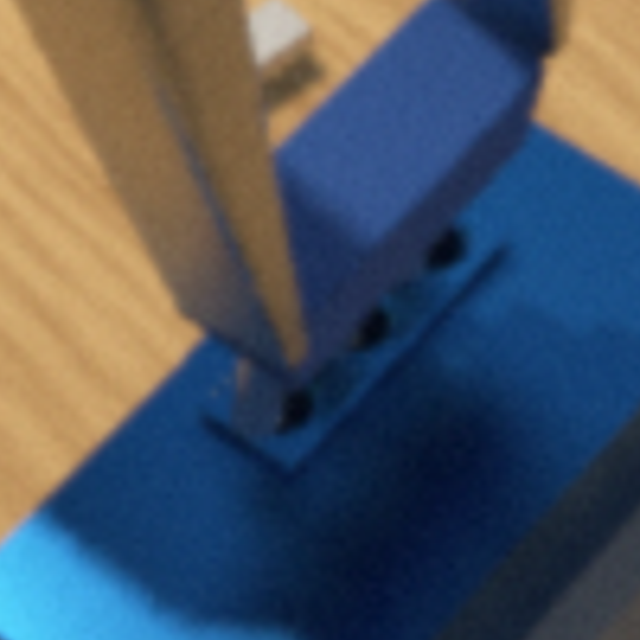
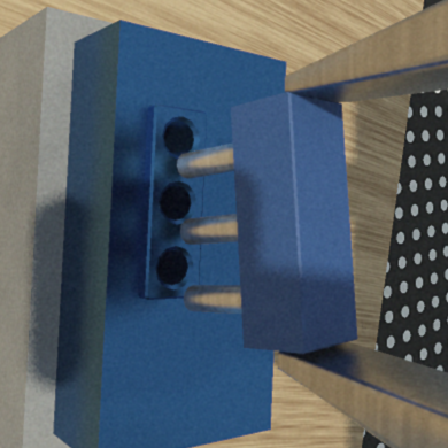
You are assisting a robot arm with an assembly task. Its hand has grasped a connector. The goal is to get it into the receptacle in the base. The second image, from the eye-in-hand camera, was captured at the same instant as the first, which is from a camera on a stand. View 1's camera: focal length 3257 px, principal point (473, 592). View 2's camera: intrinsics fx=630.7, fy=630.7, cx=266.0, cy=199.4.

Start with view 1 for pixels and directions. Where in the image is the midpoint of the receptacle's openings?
(357, 318)
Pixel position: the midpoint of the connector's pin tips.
(329, 338)
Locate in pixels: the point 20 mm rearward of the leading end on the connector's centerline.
(357, 217)
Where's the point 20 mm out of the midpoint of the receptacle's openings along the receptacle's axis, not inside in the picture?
(349, 195)
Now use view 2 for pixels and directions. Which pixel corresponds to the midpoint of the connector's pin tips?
(190, 231)
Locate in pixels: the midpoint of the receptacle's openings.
(178, 202)
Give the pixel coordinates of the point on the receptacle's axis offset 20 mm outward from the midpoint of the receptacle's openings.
(242, 203)
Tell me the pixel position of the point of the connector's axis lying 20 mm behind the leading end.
(271, 224)
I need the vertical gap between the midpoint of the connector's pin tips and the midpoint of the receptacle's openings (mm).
3.4 mm
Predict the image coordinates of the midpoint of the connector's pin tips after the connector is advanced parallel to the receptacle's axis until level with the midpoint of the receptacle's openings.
(180, 230)
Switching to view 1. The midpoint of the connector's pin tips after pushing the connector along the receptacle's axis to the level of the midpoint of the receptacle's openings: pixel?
(330, 358)
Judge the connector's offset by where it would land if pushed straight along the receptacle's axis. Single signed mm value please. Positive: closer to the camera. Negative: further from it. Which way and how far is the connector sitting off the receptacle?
4.4
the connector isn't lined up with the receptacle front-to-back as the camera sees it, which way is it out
forward, toward the camera
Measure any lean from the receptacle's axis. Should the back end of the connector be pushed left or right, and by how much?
Left, 10°
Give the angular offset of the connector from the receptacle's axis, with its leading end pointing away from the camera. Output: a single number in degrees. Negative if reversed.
1
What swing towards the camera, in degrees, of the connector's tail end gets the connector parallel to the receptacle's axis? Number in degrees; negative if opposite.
-1
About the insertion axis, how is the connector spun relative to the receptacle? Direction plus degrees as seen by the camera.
CCW 3°
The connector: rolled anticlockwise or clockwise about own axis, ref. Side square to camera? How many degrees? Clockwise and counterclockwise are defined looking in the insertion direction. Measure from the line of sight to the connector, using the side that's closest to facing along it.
clockwise, 25°
